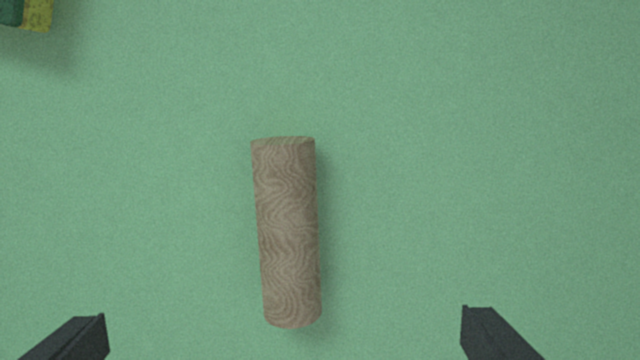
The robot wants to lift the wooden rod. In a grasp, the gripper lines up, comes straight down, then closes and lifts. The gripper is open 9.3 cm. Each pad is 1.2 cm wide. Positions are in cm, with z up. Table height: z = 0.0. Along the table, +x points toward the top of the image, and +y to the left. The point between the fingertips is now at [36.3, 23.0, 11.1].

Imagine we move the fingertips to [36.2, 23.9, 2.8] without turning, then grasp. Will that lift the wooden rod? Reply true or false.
false

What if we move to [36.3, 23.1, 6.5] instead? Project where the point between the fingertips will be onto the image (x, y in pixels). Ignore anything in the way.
[293, 255]

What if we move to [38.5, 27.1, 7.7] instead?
[167, 208]

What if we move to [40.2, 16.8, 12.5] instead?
[574, 199]

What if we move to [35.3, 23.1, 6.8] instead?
[292, 284]

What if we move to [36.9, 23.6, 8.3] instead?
[273, 260]

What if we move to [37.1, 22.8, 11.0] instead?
[293, 297]
